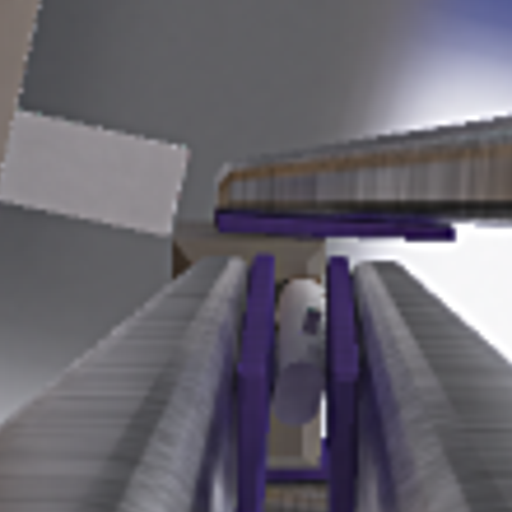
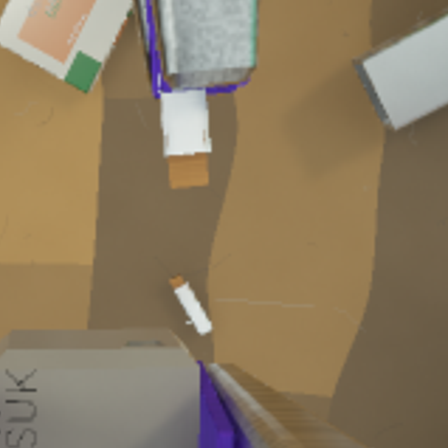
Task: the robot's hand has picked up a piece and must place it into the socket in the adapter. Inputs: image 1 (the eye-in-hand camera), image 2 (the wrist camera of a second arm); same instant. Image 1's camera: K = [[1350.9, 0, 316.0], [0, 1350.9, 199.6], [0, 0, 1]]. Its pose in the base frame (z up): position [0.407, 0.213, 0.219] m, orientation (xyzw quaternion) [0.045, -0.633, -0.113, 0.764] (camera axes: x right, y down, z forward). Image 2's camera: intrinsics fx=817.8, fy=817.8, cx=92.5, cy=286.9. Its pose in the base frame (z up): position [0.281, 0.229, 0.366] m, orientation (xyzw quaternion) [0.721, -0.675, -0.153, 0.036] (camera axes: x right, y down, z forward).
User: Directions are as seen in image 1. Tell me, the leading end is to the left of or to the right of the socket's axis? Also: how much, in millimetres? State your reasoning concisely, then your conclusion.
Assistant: Leading end at (300, 295), socket at (276, 302)
Gap along the axis ≈ 23.3 mm
Pushed straight in, it lands at (294, 253)
Its miss has a component of 18.0 px right
Scale that way ≈ 7.93 px/mm
Offset = 18.0 / 7.93 = 2.3 mm
So: 2.3 mm right
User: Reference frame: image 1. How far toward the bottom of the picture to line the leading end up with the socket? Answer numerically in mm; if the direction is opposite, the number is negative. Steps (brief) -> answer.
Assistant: Leading end at (300, 295), socket at (276, 302)
Gap along the axis ≈ 23.3 mm
Pushed straight in, it lands at (294, 253)
Its miss has a component of 48.5 px toward the top of the picture
Scale that way ≈ 7.76 px/mm
Offset = 48.5 / 7.76 = 6.2 mm
So: 6.2
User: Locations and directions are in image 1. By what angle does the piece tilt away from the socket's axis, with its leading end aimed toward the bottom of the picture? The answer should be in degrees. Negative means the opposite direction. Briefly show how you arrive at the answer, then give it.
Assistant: Leading end at (300, 295)
20 mm back along its center line: (299, 361)
If it were straight, that would be at (306, 342)
The difference has a component of 19.1 px toward the bottom of the picture
At about 10.29 px/mm, that's 19.1 / 10.29 = 1.9 mm
Its tail end leans asin(1.9 / 20) = 5° that way, so its leading end points toward the top of the picture
So: -5
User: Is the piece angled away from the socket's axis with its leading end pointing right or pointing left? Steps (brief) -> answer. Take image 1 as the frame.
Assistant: Leading end at (300, 295)
20 mm back along its center line: (299, 361)
If it were straight, that would be at (306, 342)
The difference has a component of 7.6 px left
At about 10.6 px/mm, that's 7.6 / 10.6 = 0.7 mm
Its tail end leans asin(0.7 / 20) = 2° that way, so its leading end points right
So: Right
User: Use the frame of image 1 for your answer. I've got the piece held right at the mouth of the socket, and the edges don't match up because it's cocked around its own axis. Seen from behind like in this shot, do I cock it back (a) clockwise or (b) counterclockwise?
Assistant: b
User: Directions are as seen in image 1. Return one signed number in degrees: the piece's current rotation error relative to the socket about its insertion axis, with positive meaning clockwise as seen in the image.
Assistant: 14
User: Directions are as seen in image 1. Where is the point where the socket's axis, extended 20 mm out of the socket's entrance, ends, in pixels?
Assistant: (279, 343)
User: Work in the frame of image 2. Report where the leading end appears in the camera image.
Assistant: (190, 186)
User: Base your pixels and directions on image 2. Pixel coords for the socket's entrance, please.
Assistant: (144, 343)
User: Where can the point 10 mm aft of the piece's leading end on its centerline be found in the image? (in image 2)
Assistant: (184, 116)
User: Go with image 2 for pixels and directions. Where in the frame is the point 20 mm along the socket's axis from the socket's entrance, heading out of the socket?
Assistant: (145, 209)
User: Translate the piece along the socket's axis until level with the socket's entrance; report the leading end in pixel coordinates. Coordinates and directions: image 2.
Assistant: (188, 345)
